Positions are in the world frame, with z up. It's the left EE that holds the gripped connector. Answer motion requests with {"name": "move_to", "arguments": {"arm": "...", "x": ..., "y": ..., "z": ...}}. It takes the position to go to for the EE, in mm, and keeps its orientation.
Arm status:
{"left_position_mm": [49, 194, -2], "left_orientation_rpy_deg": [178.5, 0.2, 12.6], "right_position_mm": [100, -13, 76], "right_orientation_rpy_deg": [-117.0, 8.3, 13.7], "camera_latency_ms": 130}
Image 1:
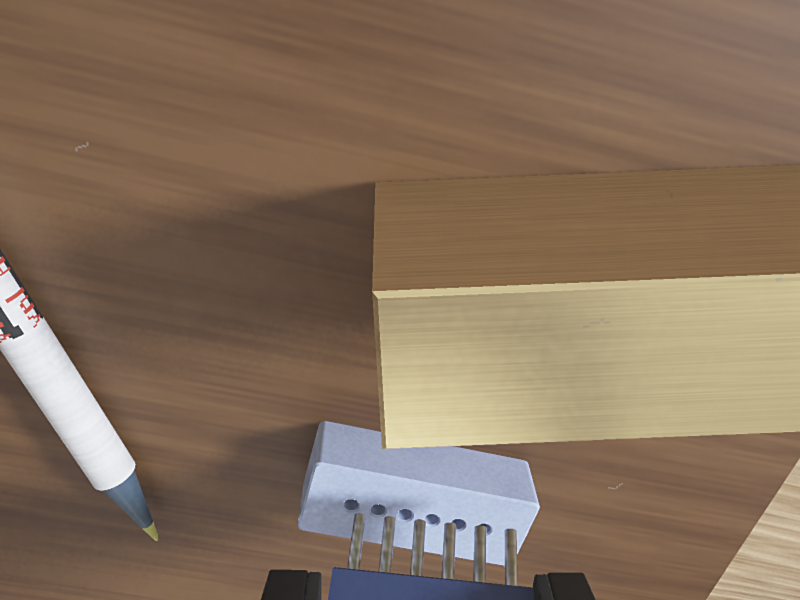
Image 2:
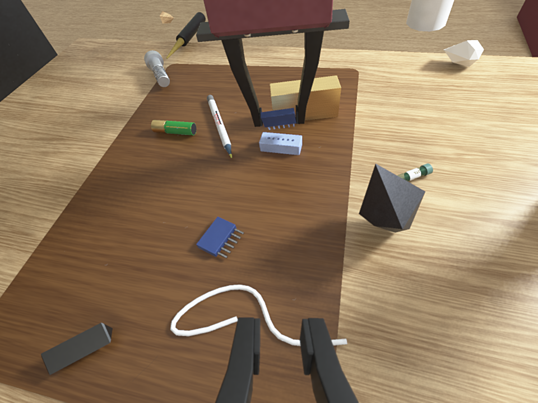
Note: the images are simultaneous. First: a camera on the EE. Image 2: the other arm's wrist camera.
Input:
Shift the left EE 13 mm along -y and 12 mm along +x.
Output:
{"name": "move_to", "arguments": {"arm": "left", "x": 61, "y": 181, "z": -2}}

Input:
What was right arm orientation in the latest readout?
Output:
[-117.0, 8.3, 13.7]
